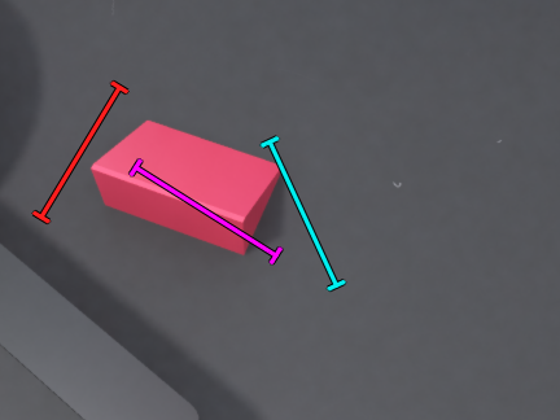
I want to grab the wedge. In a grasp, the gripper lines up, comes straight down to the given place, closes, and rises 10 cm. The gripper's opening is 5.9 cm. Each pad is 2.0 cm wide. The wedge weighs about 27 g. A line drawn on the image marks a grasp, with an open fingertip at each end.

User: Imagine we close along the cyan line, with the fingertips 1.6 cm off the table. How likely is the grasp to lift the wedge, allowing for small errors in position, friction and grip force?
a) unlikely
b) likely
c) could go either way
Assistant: a
